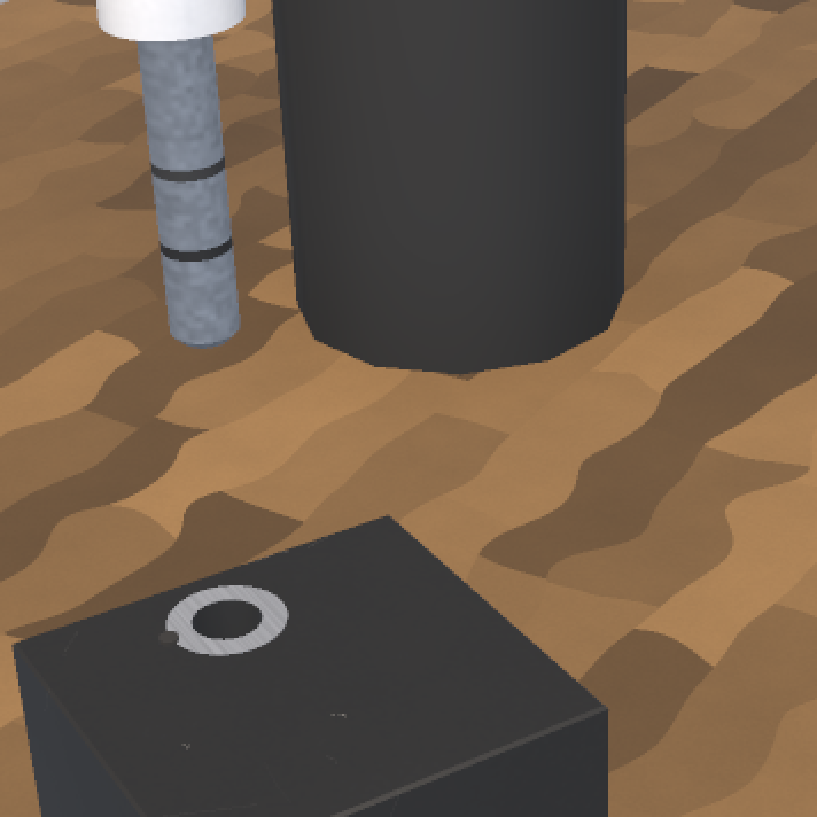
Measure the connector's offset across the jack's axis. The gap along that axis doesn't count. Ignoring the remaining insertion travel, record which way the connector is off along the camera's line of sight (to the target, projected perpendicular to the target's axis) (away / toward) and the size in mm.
Toward, 3.4 mm

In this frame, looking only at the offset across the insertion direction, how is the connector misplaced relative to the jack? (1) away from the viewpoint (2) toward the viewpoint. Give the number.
2

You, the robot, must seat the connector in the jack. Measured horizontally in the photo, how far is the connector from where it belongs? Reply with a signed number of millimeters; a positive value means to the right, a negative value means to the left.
+0.8 mm
